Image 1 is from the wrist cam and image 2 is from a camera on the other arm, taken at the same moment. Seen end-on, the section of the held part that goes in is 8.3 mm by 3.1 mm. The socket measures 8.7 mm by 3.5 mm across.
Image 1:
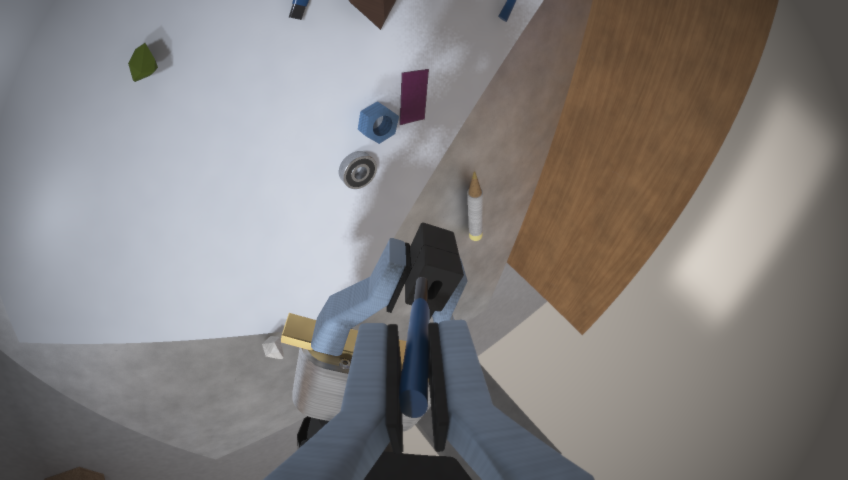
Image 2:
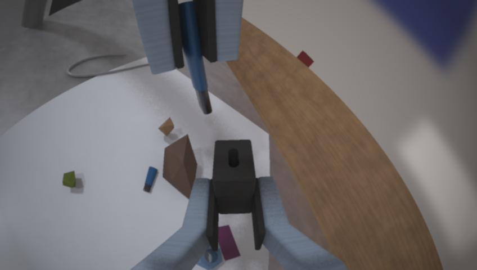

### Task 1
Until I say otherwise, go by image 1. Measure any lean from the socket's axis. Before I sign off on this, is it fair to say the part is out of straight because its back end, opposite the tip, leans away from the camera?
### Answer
No

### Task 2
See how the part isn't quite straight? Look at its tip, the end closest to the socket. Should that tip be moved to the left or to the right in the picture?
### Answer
Left

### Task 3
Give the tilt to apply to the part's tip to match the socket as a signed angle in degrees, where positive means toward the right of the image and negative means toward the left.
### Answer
-6°

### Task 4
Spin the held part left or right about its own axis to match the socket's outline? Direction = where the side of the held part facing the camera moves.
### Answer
Right

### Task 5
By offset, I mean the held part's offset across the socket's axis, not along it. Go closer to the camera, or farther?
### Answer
Farther.

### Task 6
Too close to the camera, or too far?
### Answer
Too close.

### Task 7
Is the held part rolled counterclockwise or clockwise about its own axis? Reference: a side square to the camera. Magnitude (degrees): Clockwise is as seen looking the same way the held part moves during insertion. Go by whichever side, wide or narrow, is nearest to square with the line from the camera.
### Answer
4° counterclockwise

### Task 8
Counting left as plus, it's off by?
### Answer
3 mm

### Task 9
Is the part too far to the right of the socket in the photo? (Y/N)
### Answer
N
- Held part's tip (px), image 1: (422,288)
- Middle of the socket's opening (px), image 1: (433,290)
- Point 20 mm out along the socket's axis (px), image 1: (439,340)
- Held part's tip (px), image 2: (205,108)
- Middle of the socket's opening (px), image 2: (233,157)
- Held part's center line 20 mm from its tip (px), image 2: (192,50)
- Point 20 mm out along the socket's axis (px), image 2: (232,104)
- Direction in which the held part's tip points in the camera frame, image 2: [0.11, 0.76, 0.64]
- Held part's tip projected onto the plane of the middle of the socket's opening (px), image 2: (209,137)
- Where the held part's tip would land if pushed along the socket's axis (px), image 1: (420,258)

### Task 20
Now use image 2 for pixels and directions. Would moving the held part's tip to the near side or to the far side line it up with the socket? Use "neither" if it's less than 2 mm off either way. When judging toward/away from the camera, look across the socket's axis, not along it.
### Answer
Near side

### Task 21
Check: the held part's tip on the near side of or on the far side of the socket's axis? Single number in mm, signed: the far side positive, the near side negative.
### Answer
11
